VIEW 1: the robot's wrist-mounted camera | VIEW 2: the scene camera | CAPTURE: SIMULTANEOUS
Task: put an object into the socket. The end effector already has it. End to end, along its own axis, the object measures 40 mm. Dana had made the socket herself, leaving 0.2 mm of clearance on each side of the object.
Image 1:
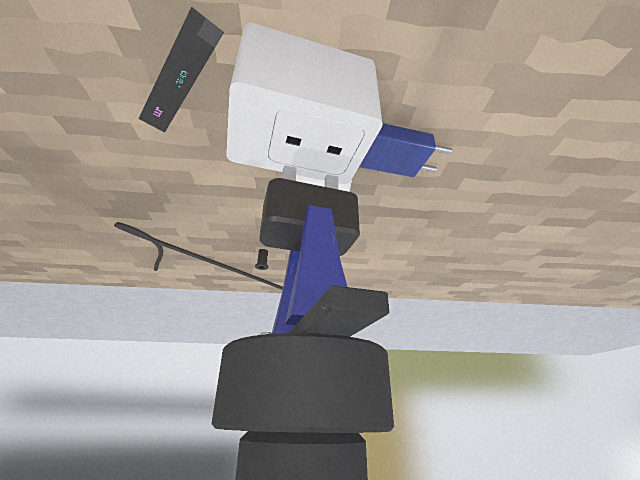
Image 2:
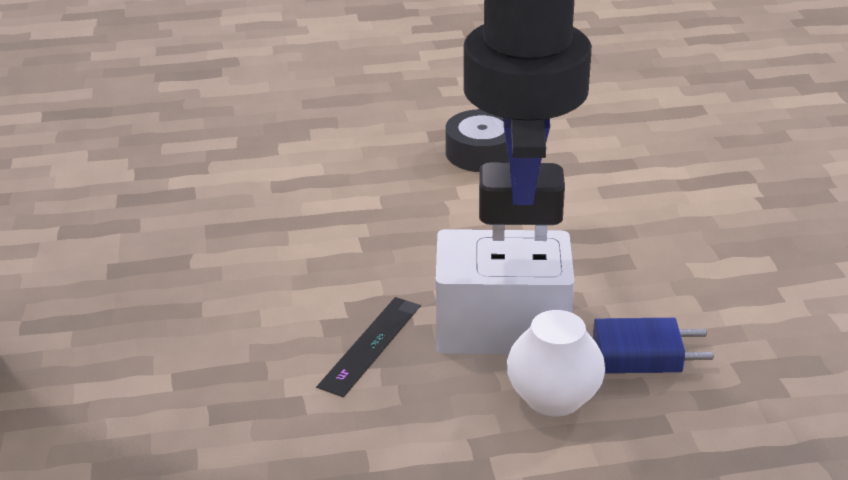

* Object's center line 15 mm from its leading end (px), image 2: x=520, y=215
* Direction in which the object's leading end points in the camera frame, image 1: [0.02, -0.88, 0.48]

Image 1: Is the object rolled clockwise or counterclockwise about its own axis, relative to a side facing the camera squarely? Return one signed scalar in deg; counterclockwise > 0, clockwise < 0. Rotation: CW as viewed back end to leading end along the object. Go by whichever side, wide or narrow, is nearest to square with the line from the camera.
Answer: -14
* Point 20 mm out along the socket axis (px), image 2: x=520, y=225
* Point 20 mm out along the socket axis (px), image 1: x=313, y=175
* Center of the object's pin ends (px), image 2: x=519, y=239
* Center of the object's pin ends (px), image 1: x=310, y=172
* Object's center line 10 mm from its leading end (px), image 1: x=310, y=188
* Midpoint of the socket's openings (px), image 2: x=518, y=256

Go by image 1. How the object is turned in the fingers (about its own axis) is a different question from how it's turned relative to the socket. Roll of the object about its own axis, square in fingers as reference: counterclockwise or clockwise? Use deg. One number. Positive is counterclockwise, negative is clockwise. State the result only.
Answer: 0
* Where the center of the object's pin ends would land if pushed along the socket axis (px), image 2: x=518, y=261

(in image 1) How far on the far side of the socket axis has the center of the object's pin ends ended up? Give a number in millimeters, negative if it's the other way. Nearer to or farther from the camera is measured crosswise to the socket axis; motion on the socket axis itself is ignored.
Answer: 4.4

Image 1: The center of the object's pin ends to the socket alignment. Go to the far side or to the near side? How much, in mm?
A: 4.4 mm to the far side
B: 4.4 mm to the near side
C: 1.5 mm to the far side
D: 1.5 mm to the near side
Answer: B

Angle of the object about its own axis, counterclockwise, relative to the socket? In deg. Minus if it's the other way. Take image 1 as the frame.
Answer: 0
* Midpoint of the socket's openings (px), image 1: x=314, y=145

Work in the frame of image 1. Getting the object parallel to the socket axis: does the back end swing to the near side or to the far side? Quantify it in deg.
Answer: 0°

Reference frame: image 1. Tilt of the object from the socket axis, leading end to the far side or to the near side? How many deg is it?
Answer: 0°
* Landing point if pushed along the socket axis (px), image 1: x=311, y=151
